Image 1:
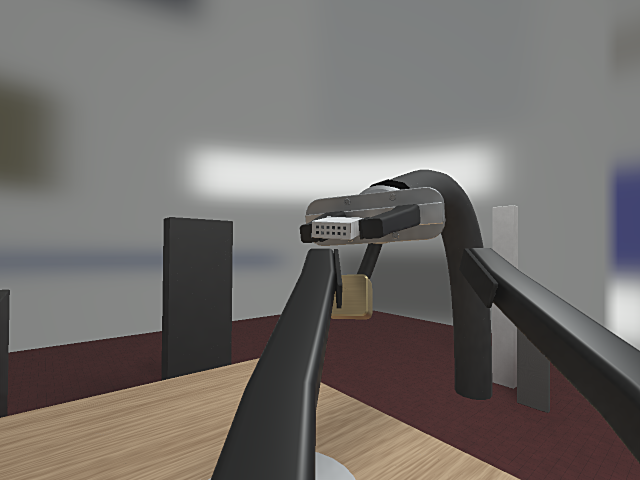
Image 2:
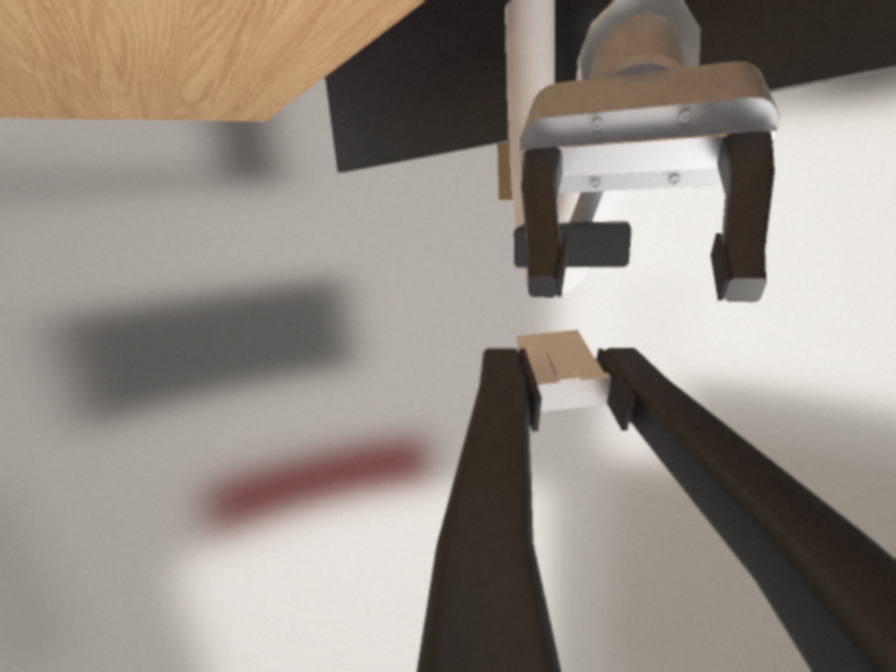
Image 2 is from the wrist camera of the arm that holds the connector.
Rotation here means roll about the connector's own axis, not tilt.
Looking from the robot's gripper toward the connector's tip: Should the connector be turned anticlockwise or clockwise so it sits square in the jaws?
clockwise
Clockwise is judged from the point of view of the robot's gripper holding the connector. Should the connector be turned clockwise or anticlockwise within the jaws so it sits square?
clockwise
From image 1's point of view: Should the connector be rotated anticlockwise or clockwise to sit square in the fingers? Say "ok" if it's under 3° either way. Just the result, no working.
anticlockwise
